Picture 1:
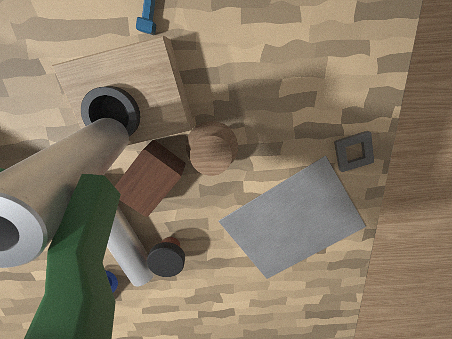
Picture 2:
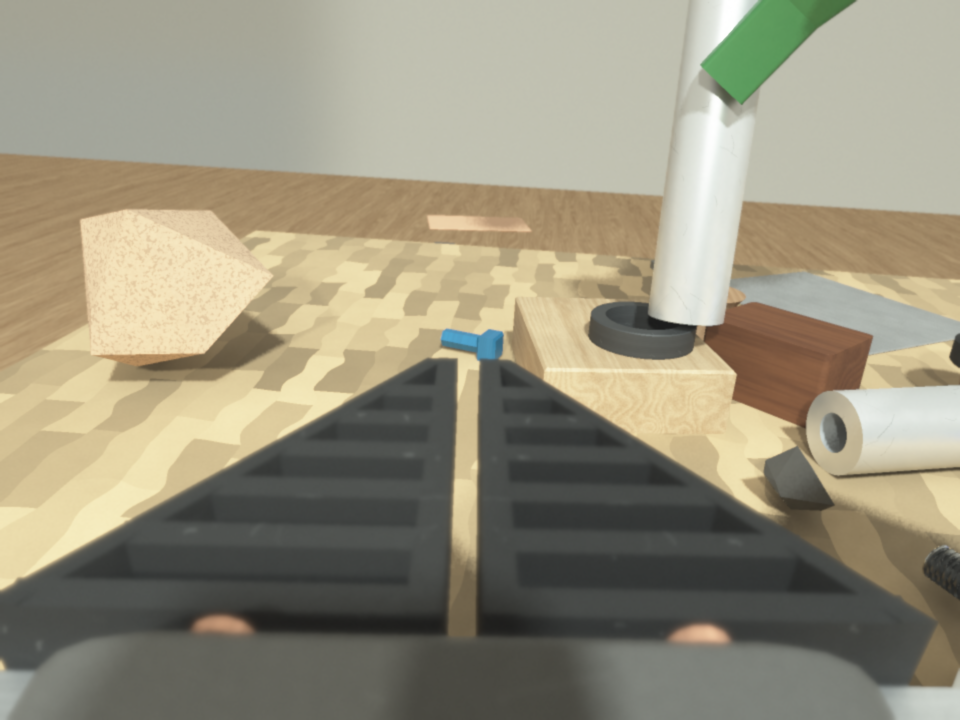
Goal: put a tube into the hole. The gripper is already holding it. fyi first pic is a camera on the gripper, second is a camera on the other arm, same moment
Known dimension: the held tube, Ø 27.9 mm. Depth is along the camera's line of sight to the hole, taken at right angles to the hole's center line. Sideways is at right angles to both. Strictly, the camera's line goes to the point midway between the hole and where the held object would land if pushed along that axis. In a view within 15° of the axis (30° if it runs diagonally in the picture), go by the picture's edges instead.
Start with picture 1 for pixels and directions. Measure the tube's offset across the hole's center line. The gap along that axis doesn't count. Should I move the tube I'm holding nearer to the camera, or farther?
I should move it nearer.
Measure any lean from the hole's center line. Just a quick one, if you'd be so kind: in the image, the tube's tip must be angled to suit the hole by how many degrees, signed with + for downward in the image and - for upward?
+3°
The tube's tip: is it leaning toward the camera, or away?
away
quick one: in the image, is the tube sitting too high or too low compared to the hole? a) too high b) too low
b
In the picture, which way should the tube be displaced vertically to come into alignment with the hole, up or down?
Up
